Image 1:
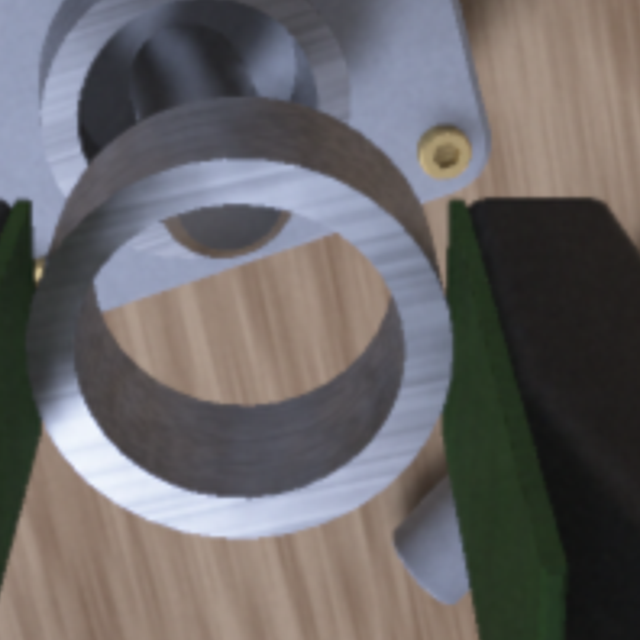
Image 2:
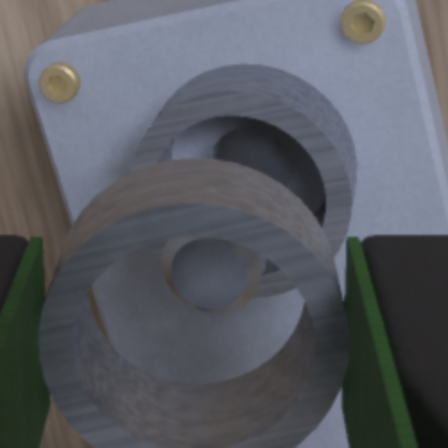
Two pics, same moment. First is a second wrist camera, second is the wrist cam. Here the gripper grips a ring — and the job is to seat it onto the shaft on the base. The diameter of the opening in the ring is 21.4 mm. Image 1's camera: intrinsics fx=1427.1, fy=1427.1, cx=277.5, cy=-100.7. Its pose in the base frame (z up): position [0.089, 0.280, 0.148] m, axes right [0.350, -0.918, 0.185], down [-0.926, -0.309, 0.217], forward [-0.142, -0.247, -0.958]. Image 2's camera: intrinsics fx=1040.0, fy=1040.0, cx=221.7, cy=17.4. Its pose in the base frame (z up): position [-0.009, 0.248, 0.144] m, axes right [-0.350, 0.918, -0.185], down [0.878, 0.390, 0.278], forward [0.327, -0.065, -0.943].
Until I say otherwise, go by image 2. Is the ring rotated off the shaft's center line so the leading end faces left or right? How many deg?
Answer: left, 9.4 degrees

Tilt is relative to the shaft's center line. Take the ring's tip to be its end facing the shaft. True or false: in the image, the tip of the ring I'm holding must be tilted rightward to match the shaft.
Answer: True

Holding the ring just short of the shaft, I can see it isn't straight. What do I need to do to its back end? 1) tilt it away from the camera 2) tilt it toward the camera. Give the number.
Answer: 1

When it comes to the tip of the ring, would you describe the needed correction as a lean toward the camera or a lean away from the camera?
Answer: Toward

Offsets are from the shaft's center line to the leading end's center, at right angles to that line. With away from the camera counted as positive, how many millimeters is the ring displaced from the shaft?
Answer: -2 mm

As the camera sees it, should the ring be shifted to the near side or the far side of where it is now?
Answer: the far side
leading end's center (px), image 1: (243, 273)
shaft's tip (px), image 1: (230, 200)
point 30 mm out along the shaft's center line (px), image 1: (313, 426)
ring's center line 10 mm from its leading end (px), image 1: (239, 351)
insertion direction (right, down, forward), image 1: [-0.18, -0.22, 0.96]
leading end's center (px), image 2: (196, 287)
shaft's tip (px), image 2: (208, 274)
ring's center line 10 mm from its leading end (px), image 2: (194, 344)
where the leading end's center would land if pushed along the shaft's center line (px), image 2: (210, 253)
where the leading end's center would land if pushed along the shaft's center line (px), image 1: (228, 231)

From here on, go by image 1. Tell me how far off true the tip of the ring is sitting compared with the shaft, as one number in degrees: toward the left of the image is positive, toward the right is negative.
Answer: -10.7°

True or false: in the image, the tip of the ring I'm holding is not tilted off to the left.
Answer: True

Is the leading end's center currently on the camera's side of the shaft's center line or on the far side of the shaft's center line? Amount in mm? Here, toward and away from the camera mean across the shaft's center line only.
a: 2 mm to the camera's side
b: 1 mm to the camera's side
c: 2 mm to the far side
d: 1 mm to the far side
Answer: c

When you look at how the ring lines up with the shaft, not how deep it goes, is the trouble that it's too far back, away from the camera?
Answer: Yes
